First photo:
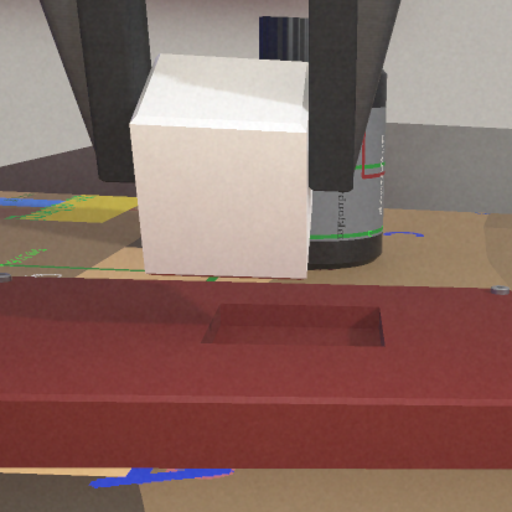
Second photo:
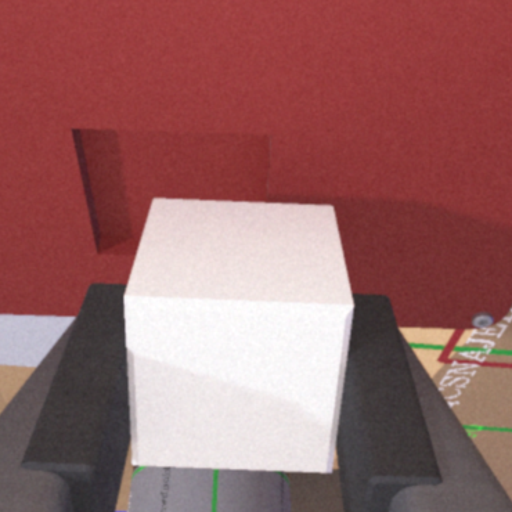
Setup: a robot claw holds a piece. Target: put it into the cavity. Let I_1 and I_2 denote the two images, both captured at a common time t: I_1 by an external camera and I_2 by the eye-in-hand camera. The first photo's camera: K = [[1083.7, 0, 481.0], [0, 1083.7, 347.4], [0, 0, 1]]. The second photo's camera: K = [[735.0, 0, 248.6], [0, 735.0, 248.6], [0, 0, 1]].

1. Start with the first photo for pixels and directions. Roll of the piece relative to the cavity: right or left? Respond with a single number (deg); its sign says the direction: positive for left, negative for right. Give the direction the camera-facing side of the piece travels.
0
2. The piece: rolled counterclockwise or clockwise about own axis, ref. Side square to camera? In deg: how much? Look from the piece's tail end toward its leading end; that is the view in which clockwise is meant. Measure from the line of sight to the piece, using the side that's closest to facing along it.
7° clockwise
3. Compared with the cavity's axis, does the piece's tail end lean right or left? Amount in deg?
1° left
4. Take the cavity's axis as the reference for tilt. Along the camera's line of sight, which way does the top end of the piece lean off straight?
Toward the camera
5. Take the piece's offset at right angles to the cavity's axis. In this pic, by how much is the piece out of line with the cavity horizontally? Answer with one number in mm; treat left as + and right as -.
+11 mm
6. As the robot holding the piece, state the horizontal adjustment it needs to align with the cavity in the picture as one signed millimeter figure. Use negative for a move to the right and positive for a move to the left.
-11 mm
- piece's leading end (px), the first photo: (234, 239)
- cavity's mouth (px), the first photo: (297, 323)
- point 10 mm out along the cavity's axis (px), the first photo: (297, 270)
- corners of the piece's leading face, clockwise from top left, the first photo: (173, 202), (306, 208), (300, 279), (152, 275)
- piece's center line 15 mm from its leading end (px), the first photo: (230, 165)
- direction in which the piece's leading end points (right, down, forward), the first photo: [-0.10, 0.80, 0.59]
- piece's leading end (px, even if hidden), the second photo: (240, 275)
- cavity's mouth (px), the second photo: (176, 200)
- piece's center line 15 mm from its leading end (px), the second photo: (238, 329)
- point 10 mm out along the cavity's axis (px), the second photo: (171, 245)
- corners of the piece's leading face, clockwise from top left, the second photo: (161, 201), (325, 208), (311, 342), (163, 336)
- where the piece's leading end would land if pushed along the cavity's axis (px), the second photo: (242, 206)
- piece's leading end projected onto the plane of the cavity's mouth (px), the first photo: (234, 321)
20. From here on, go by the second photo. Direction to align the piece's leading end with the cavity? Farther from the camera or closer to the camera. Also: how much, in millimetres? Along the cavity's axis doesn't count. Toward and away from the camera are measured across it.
0 mm
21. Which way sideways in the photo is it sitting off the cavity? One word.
right
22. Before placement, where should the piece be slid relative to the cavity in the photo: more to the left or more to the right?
It should be slid more to the left.
